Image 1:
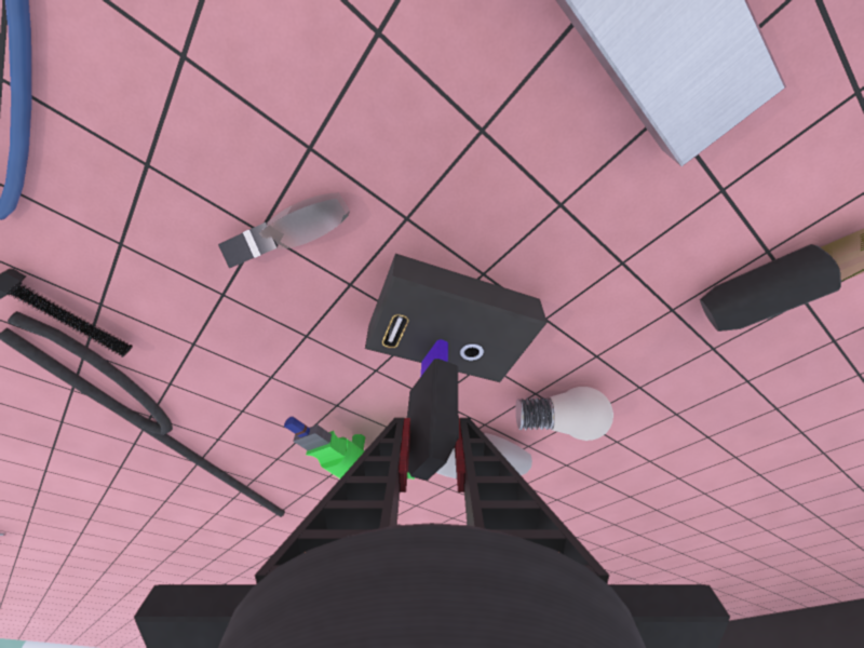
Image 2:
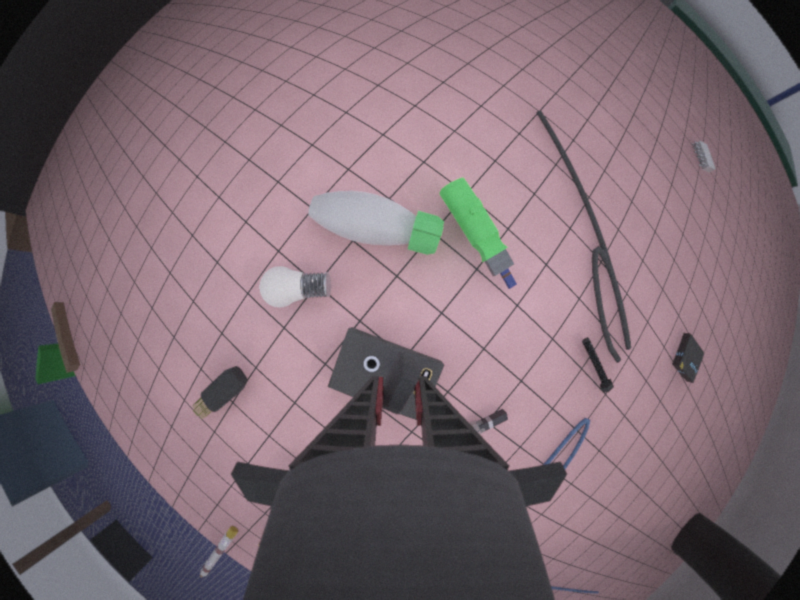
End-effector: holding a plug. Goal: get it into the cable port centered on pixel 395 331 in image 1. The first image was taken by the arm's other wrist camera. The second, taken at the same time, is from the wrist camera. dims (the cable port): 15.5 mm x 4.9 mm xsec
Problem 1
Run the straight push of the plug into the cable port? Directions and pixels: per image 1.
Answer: No. Tilt the plug's rear end 3° right, pivoting on its leading end. Roll it 6° counterclockwise, as seen from its rear end. Move the plug 14.1 mm left and 7.8 mm closer to the camera. Then push it straight in.

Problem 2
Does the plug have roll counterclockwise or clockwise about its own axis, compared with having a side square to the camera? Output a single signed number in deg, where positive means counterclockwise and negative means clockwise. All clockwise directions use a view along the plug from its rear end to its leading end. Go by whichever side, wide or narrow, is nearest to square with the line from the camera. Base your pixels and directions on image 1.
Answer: -25

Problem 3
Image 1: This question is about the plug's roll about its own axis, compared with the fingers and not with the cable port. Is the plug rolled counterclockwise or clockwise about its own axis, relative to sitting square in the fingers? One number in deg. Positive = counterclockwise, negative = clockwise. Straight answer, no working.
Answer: -27
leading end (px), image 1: (434, 353)
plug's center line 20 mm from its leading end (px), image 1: (432, 398)
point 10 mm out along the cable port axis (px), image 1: (392, 353)
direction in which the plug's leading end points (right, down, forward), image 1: [0.04, -0.67, 0.74]
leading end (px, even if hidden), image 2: (397, 368)
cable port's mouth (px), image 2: (422, 382)
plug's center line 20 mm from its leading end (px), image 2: (398, 377)
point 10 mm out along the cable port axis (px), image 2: (424, 387)
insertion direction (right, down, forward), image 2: [0.00, -0.01, 1.00]
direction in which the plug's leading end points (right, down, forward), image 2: [-0.04, -0.02, 1.00]
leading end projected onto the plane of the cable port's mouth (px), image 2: (397, 367)
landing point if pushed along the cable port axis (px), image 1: (434, 349)

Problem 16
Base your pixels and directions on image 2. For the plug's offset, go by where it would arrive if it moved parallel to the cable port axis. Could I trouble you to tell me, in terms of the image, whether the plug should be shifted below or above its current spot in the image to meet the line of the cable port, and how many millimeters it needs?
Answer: Below, 8.6 mm
